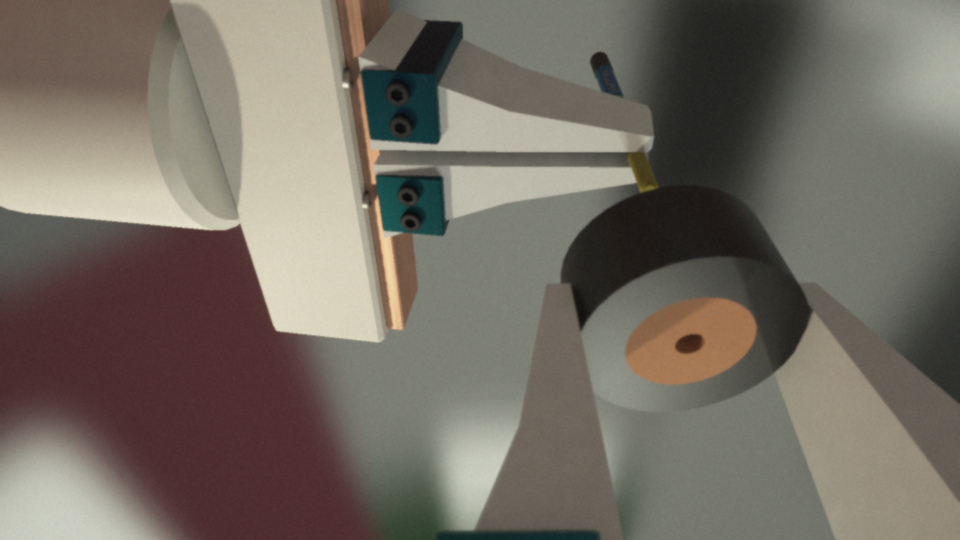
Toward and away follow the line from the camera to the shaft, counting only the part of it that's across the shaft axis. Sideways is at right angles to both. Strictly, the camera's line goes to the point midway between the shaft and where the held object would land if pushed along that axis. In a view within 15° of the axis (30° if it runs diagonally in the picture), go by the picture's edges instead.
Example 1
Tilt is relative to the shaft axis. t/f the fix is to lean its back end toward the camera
true
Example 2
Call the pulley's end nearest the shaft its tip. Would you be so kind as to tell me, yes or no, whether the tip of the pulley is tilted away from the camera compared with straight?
No
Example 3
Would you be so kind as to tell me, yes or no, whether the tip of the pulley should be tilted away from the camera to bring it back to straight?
Yes
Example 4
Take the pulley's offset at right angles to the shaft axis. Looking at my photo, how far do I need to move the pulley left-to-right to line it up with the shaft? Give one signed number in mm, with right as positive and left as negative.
+3.4 mm
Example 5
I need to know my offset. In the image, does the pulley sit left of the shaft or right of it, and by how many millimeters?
Left of it, 3.4 mm
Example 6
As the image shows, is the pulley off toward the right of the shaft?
No
